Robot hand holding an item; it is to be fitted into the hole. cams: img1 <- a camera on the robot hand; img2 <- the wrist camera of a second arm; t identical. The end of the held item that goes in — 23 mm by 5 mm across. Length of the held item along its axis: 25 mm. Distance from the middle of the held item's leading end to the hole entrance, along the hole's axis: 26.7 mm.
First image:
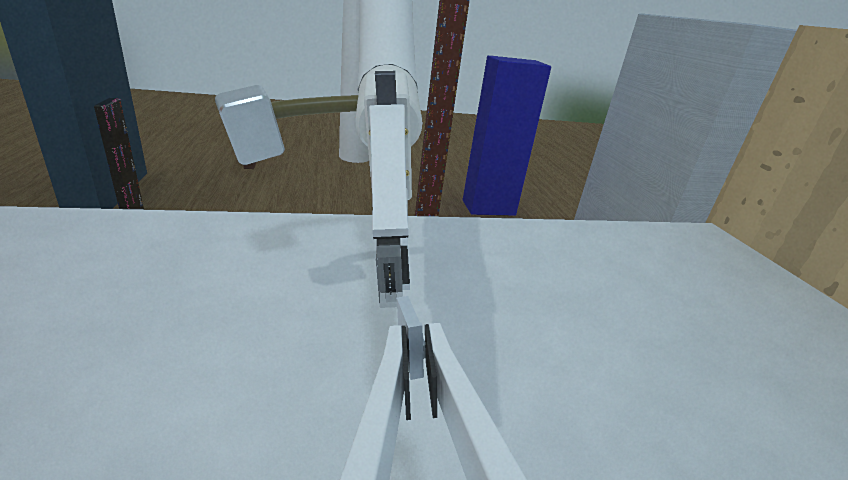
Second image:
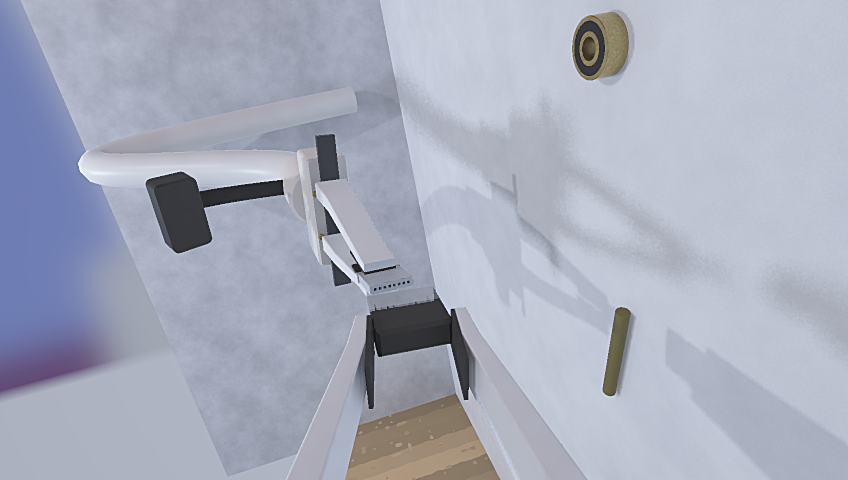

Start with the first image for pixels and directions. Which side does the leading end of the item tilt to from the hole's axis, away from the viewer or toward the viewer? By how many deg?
away, 7.9°
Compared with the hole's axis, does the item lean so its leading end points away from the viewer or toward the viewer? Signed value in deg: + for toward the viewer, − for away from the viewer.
-7.9
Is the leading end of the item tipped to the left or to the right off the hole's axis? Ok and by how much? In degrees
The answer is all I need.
left, 10.1°
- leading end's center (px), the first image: [403, 319]
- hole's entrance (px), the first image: [390, 283]
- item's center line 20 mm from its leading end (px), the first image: [413, 346]
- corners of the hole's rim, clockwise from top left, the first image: [383, 263], [394, 262], [396, 301], [386, 302]
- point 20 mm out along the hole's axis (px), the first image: [390, 309]
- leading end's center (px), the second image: [392, 285]
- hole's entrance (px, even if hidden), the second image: [401, 302]
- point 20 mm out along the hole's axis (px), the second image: [392, 281]
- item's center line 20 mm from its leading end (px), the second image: [380, 275]
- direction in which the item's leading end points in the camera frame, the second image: [0.37, 0.18, -0.91]
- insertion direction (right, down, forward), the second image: [0.25, 0.37, -0.89]
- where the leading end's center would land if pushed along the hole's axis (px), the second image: [403, 313]
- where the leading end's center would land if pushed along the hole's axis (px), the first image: [401, 283]
